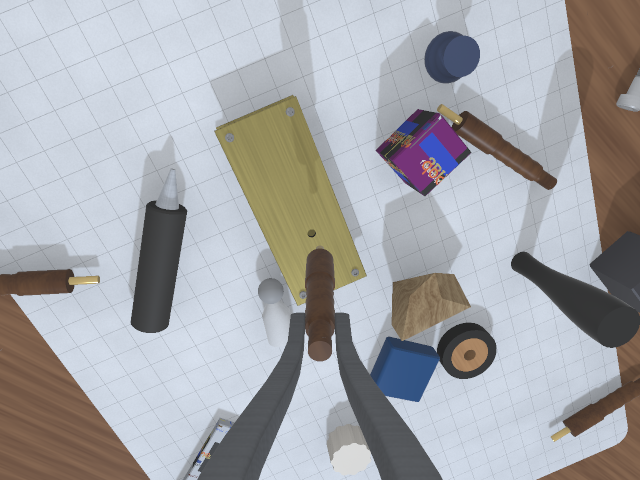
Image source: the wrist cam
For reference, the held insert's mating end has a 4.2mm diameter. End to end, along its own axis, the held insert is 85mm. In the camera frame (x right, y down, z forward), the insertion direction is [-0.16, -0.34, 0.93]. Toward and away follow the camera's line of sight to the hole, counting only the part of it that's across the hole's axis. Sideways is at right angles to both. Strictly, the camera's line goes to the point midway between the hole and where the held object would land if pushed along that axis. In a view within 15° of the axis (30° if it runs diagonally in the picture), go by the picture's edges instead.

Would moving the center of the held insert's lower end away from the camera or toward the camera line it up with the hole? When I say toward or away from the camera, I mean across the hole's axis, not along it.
toward
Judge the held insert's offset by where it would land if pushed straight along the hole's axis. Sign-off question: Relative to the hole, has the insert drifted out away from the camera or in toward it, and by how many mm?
Out away from the camera, 2 mm
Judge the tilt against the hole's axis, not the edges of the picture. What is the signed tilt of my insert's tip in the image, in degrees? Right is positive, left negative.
8.9°
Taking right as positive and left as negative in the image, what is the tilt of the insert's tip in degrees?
8.9°
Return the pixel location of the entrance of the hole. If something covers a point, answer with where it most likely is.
(311, 233)
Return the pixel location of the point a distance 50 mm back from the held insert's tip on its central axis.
(319, 298)
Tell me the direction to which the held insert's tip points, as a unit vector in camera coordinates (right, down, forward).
[0.00, -0.36, 0.93]
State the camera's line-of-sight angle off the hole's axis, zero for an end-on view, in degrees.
20.8°
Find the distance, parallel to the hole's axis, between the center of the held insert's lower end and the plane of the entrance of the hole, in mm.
19 mm
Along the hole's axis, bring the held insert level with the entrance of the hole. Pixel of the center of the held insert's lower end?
(314, 236)
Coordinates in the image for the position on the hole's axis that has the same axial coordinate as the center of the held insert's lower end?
(317, 245)
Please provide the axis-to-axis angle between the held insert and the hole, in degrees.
9.1°
